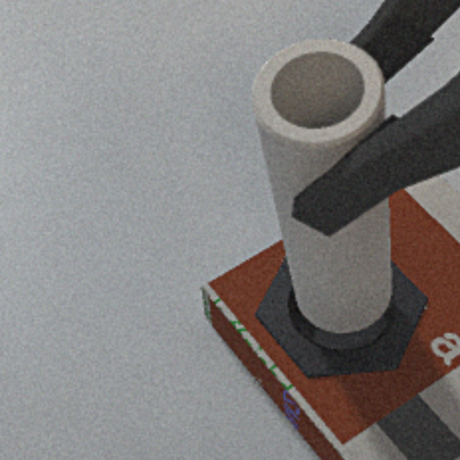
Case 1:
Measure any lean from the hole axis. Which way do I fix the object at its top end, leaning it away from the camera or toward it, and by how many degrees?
Away from the camera, 8°

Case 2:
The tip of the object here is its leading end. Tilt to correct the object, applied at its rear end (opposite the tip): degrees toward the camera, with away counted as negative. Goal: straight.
-8°

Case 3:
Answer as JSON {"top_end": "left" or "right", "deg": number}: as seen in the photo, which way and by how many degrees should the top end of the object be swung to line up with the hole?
{"top_end": "right", "deg": 6}

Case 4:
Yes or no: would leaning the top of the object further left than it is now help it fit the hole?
no
